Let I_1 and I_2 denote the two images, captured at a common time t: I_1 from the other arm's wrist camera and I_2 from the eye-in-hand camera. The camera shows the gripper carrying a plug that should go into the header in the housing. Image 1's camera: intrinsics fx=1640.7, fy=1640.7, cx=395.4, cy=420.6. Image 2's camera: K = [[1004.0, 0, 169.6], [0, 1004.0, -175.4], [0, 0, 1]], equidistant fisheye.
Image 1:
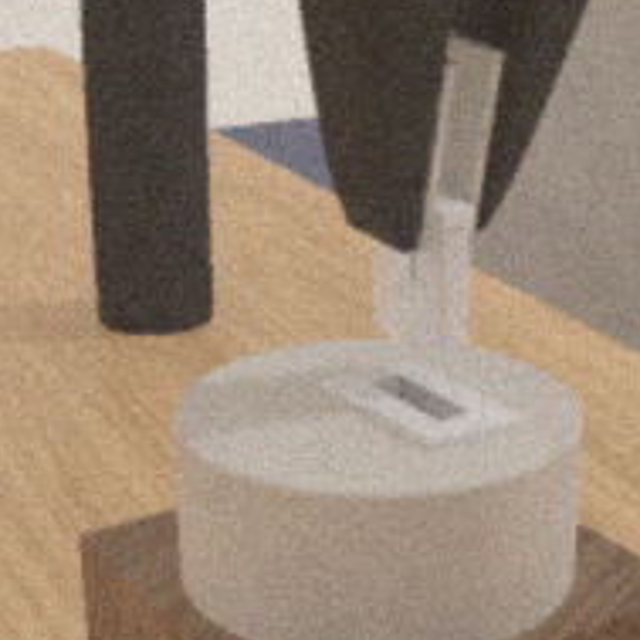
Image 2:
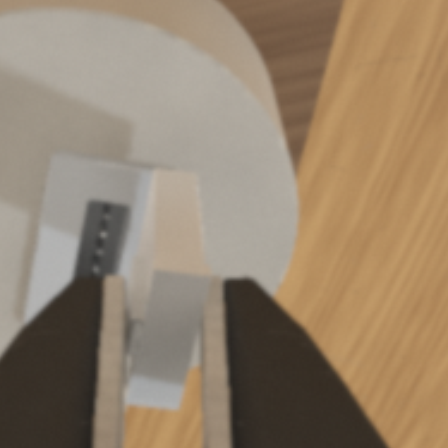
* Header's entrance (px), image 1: (419, 397)
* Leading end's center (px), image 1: (419, 338)
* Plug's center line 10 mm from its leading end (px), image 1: (420, 279)
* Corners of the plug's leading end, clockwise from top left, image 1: (372, 326), (399, 320), (467, 351), (440, 358)
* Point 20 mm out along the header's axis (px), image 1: (420, 274)
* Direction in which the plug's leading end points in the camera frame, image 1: [-0.01, 0.92, 0.38]
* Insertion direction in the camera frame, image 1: [0.00, 0.92, 0.39]
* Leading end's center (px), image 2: (163, 229)
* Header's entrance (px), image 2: (98, 258)
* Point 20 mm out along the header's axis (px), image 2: (90, 349)
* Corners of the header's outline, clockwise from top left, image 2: (88, 198), (133, 206), (109, 313), (66, 306)
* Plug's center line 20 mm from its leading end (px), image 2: (166, 324)
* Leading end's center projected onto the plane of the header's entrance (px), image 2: (163, 207)
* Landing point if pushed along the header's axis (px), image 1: (418, 369)
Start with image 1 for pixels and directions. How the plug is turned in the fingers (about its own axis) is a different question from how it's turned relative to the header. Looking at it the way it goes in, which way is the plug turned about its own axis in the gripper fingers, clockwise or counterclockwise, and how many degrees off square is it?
9.8° clockwise
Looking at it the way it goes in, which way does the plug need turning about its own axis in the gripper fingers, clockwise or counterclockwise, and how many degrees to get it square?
9.8° counterclockwise
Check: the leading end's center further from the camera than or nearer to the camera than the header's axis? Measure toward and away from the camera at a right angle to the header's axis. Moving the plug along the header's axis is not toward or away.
Further
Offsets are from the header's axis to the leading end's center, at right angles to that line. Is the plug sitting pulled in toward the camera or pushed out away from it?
Pushed out away from the camera, 12.0 mm.
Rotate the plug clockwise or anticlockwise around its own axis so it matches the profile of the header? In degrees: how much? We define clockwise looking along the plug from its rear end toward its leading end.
Clockwise, 1.5 deg
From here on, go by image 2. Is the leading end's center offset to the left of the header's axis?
No
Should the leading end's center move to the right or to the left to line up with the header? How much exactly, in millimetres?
Left, 8.3 mm
